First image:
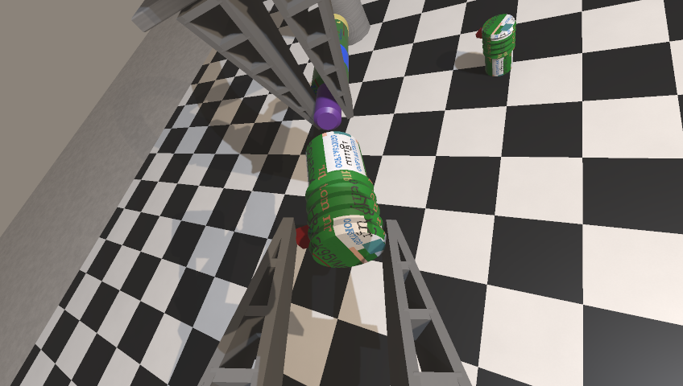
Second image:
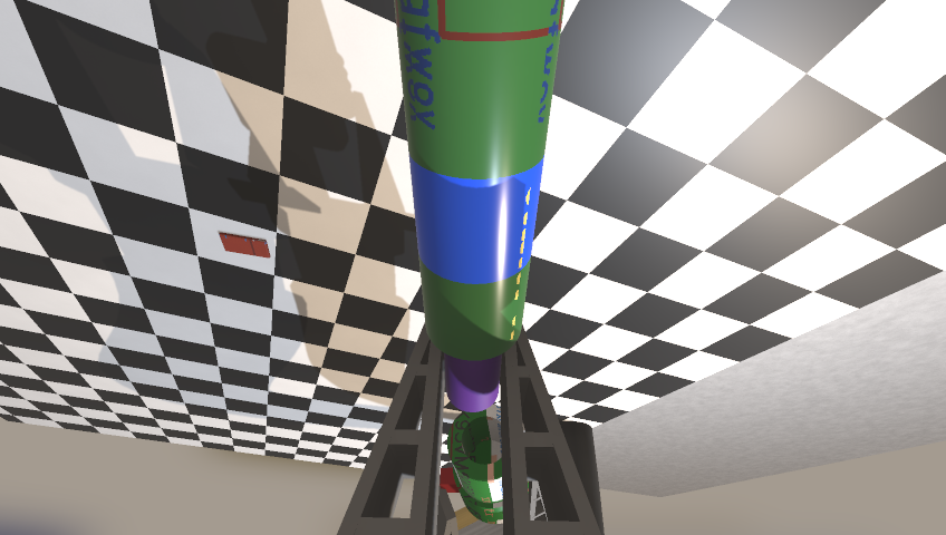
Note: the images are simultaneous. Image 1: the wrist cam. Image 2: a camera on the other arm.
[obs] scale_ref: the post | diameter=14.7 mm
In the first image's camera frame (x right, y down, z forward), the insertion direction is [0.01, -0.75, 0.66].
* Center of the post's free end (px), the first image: [327, 121]
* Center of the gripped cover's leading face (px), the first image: [332, 152]
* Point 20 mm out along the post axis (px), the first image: [325, 146]
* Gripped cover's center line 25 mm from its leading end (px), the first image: [339, 194]
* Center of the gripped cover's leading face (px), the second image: [484, 439]
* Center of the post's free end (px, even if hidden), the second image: [472, 392]
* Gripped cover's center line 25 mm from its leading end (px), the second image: [490, 465]
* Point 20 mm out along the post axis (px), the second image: [471, 427]
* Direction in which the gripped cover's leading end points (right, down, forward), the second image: [-0.10, -0.69, -0.72]
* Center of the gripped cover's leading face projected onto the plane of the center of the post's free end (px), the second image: [487, 393]
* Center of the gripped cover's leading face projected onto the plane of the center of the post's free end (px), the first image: [334, 118]

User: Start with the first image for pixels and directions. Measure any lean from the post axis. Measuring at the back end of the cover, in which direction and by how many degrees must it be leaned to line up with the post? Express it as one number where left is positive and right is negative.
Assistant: +8°

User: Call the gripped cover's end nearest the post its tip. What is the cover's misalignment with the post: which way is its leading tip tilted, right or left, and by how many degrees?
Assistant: Left, 8 degrees

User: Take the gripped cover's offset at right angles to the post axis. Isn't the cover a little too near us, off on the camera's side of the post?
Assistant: Yes

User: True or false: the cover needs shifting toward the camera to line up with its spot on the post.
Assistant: False

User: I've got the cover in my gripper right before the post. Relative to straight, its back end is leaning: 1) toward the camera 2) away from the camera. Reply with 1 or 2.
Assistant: 2

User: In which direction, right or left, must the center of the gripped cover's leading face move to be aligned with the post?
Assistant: Left

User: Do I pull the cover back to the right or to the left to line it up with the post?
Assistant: left
